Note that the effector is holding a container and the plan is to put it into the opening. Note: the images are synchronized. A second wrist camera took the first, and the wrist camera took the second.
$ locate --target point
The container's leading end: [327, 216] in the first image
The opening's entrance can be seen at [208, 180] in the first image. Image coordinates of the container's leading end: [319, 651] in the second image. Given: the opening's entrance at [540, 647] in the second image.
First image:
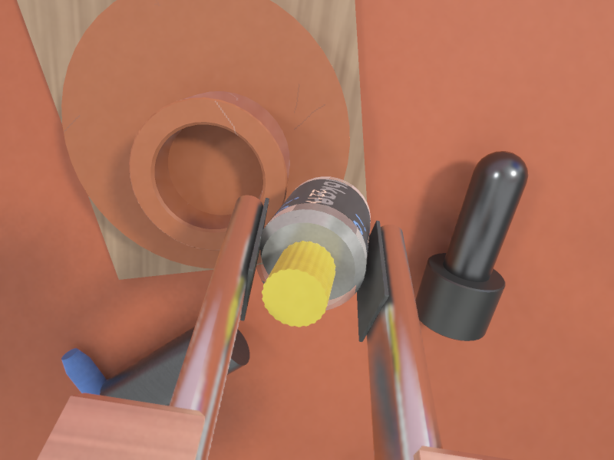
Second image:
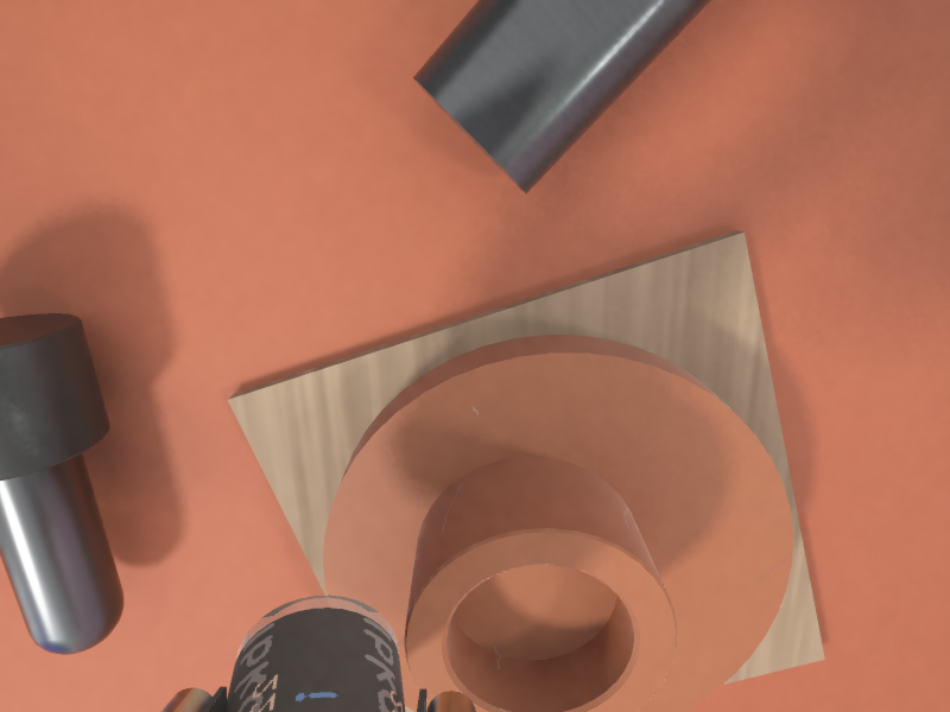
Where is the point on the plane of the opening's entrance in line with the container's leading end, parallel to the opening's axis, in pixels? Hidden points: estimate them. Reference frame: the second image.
[325, 634]

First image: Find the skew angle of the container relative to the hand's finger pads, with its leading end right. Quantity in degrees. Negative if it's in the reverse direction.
11

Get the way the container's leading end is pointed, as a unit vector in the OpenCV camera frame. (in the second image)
[-0.19, -0.30, 0.93]

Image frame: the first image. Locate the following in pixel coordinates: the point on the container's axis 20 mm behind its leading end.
[315, 245]

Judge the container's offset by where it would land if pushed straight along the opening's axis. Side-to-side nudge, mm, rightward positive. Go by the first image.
-33.8 mm

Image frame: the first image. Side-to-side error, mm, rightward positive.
33.8 mm

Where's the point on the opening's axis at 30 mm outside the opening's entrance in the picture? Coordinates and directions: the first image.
[174, 222]

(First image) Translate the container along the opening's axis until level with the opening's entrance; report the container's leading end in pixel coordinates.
[327, 211]

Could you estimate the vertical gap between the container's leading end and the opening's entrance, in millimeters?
3.4 mm

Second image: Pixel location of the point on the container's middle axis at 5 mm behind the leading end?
[318, 677]

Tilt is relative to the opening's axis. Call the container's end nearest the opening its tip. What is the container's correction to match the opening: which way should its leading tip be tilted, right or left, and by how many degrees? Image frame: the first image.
Left, 11 degrees

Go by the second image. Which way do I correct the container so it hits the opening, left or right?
right

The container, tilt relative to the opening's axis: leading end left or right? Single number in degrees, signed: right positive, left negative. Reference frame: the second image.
-11

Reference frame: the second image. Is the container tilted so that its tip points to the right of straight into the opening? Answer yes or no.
no
